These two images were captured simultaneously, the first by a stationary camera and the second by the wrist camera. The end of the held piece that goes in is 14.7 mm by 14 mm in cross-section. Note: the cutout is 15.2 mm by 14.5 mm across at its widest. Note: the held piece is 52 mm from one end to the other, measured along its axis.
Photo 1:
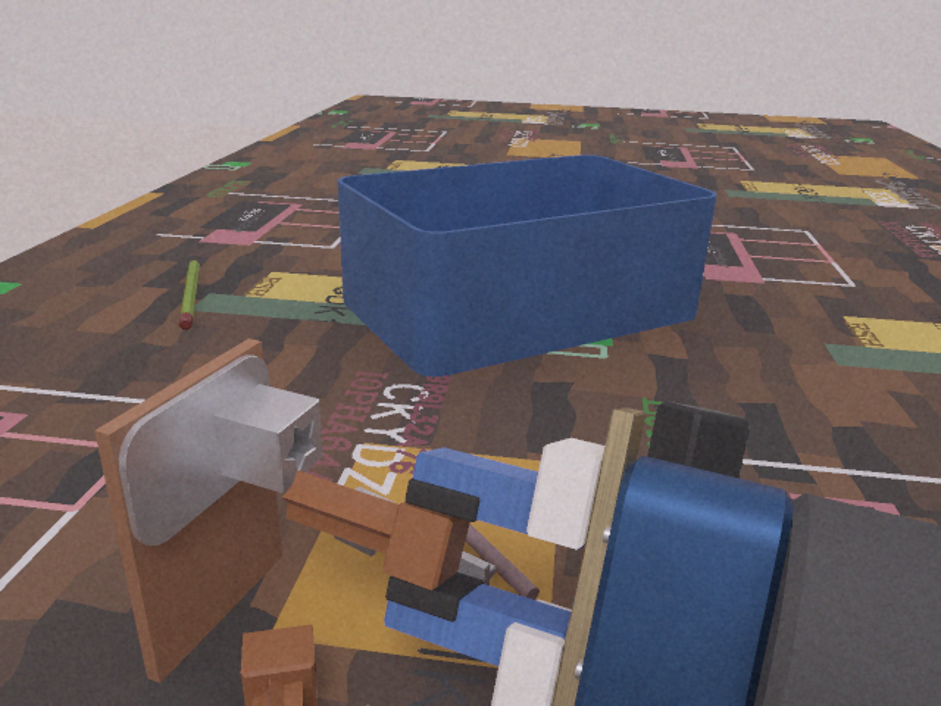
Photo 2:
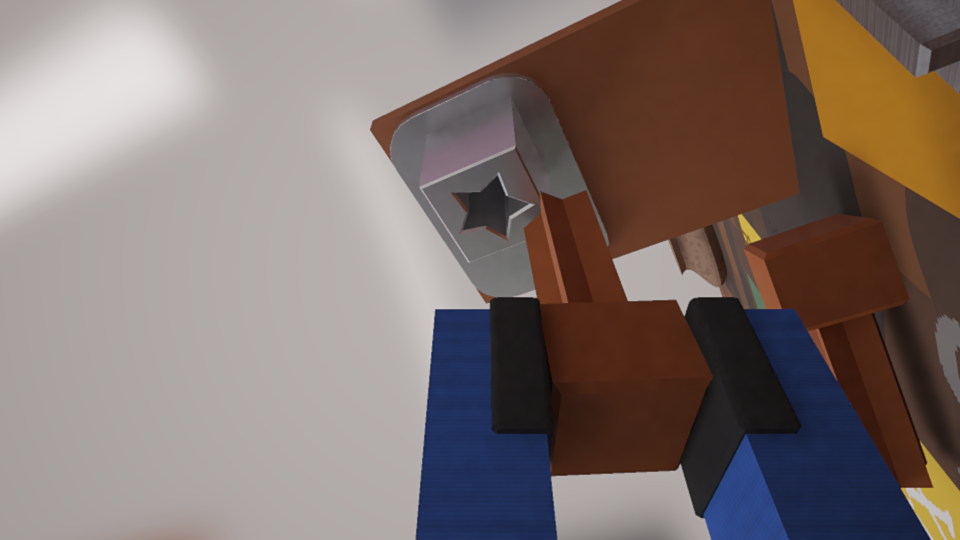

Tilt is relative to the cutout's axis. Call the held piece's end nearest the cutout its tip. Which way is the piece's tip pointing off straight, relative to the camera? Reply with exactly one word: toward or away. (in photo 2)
away
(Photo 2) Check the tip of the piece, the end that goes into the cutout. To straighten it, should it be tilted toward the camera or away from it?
Toward the camera
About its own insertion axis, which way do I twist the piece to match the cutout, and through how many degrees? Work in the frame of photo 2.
Counterclockwise, through 26 degrees.
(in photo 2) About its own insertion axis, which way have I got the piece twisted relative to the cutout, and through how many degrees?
Clockwise, through 26 degrees.
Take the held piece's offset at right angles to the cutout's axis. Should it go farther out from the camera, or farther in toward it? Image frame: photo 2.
Farther in toward the camera, 2.7 mm.
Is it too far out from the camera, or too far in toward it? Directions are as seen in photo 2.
Too far out from the camera, 2.7 mm.
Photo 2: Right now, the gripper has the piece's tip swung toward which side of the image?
Left
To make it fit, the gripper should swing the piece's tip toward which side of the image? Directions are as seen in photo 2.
Right
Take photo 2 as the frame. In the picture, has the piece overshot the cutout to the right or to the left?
It has overshot to the right.
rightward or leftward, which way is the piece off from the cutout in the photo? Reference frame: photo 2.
rightward
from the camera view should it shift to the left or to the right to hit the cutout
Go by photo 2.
to the left
